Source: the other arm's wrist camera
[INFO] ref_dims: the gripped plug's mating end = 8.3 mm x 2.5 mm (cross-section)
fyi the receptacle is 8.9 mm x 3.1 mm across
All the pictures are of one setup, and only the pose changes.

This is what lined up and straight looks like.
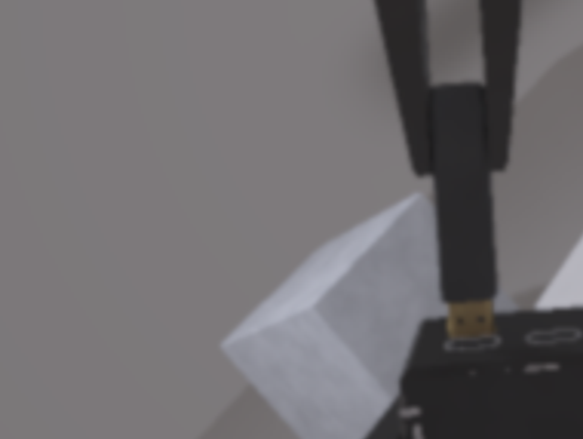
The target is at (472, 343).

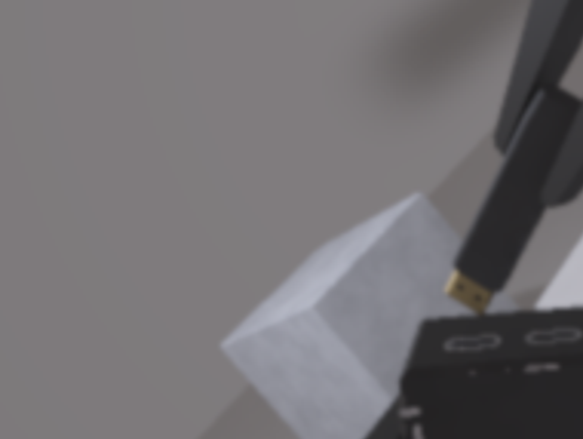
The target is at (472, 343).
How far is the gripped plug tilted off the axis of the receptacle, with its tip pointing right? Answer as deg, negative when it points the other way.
-24.3

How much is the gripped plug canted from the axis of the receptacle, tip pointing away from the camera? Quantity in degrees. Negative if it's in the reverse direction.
24.6

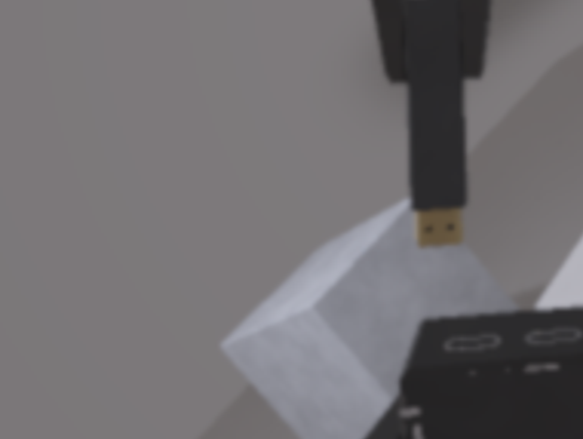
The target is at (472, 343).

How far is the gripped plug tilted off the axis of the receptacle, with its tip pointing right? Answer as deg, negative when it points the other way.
-1.9

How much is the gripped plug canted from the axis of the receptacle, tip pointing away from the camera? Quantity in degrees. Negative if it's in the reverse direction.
-0.6

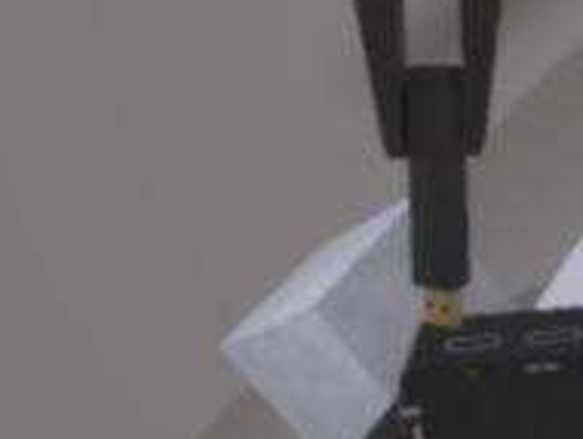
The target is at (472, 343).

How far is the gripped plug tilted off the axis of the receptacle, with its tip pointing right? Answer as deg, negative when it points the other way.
-1.4

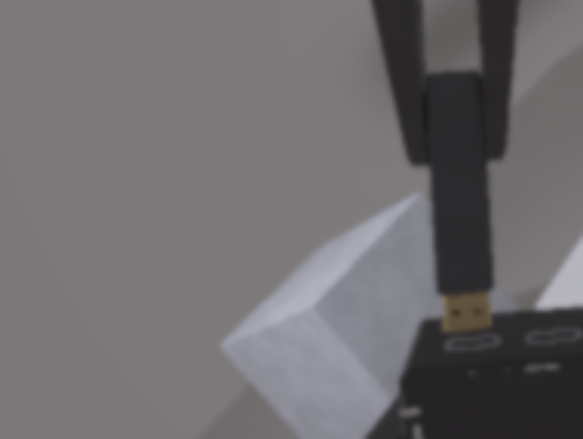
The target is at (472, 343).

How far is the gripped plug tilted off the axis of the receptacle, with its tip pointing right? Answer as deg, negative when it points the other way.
-0.3

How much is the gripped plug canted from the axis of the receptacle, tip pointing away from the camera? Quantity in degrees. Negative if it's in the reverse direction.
0.0

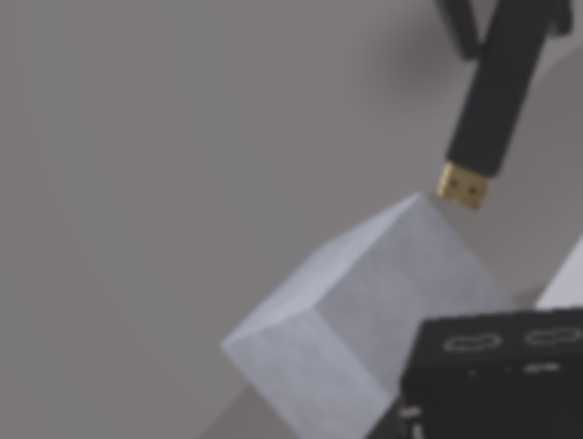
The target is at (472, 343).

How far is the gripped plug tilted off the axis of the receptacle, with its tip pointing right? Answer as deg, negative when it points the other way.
-21.4

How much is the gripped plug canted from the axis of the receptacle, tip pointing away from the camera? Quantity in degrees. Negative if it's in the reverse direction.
9.5

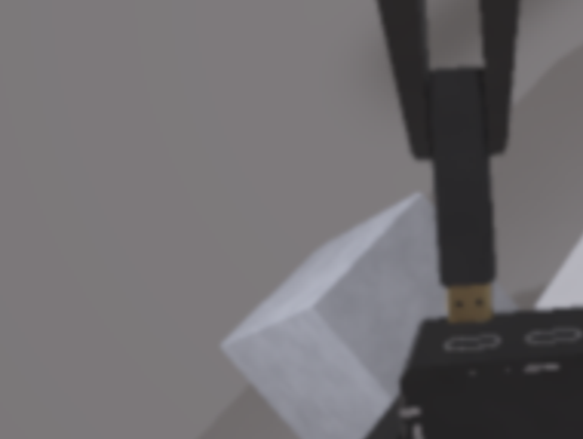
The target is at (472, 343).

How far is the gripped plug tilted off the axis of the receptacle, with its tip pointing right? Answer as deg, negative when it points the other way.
0.0

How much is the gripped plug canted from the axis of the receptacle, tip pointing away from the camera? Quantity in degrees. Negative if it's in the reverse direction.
0.0

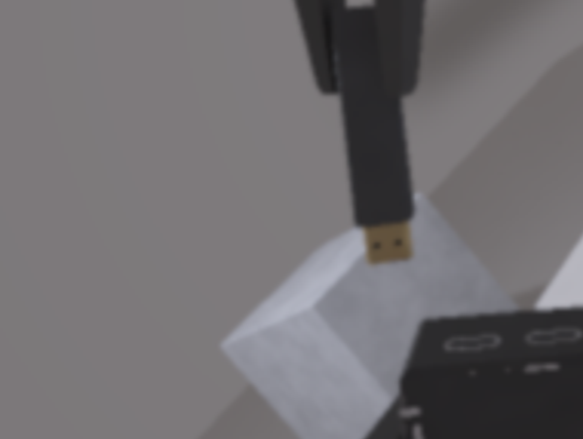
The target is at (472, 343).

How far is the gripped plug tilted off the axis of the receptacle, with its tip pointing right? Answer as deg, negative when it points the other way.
3.2

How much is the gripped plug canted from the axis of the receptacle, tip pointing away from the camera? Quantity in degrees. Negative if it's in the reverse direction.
-2.4
